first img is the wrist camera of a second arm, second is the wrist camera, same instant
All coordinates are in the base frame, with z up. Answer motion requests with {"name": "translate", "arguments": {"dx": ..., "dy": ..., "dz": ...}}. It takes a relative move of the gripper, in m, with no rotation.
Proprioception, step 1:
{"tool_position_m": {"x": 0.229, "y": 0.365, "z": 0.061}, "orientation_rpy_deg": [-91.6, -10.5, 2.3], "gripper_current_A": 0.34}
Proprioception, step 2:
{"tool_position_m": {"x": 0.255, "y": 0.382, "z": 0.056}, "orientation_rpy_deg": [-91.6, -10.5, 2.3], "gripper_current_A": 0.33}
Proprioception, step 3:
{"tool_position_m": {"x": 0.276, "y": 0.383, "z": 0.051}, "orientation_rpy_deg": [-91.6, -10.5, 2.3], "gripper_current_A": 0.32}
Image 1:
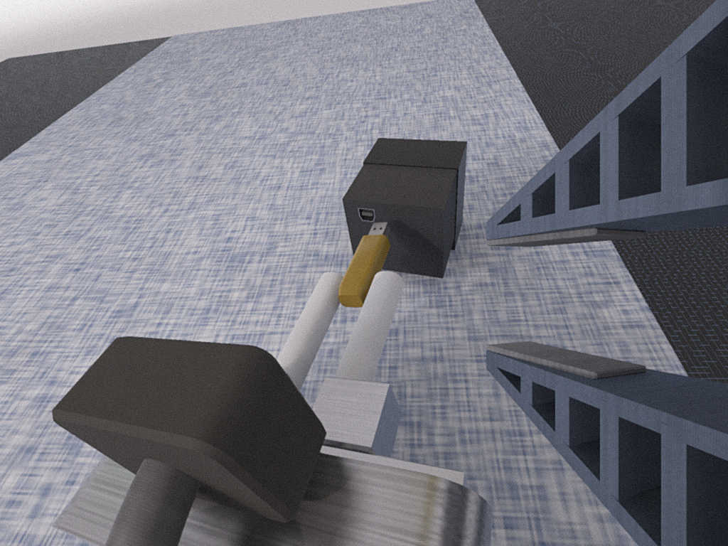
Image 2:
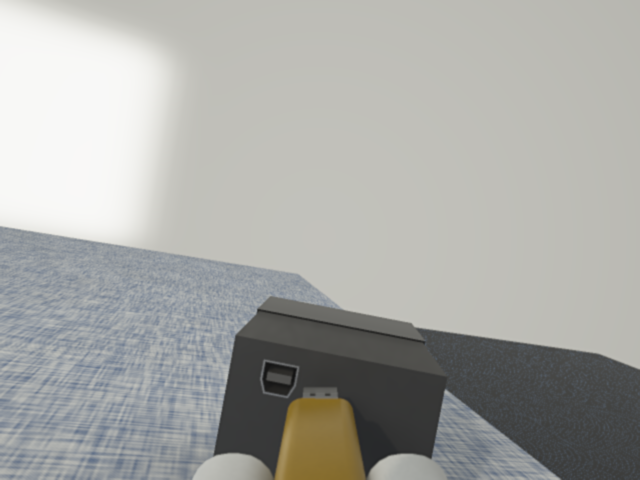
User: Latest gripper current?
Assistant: 0.32 A

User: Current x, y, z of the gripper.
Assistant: {"x": 0.276, "y": 0.383, "z": 0.051}

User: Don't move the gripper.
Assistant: {"name": "translate", "arguments": {"dx": 0.000, "dy": 0.000, "dz": 0.000}}

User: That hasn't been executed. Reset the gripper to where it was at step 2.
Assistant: {"name": "translate", "arguments": {"dx": -0.021, "dy": -0.001, "dz": 0.005}}
